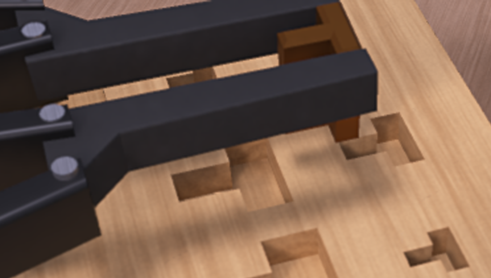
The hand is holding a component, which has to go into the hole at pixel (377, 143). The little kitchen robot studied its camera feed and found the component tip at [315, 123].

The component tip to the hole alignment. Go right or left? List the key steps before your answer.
Leading end at [315, 123], hole at [377, 143]
Gap along the axis ≈ 10.2 mm
Pushed straight in, it lands at [316, 155]
Its miss has a component of 60.7 px left
Scale that way ≈ 4.14 px/mm
Offset = 60.7 / 4.14 = 14.7 mm
=> Right
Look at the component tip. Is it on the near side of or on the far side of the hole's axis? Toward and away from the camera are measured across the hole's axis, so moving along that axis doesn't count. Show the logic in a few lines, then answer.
Leading end at [315, 123], hole at [377, 143]
Gap along the axis ≈ 10.2 mm
Pushed straight in, it lands at [316, 155]
Its miss has a component of 12.9 px to the near side
Scale that way ≈ 2.85 px/mm
Offset = 12.9 / 2.85 = 4.5 mm
=> Near side
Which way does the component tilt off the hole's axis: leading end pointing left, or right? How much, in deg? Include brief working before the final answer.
Leading end at [315, 123]
20 mm back along its center line: [316, 60]
If it were straight, that would be at [313, 53]
The difference has a component of 3.4 px right
At about 4.64 px/mm, that's 3.4 / 4.64 = 0.7 mm
Its rear end leans asin(0.7 / 20) = 2° that way, so its leading end points left
=> 2° left
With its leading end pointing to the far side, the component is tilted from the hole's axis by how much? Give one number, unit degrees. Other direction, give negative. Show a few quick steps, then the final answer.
Leading end at [315, 123]
20 mm back along its center line: [316, 60]
If it were straight, that would be at [313, 53]
The difference has a component of 6.4 px to the near side
At about 2.93 px/mm, that's 6.4 / 2.93 = 2.2 mm
Its rear end leans asin(2.2 / 20) = 6° that way, so its leading end points to the far side
=> 6
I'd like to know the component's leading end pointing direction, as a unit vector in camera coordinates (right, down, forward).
[-0.05, 0.52, 0.85]
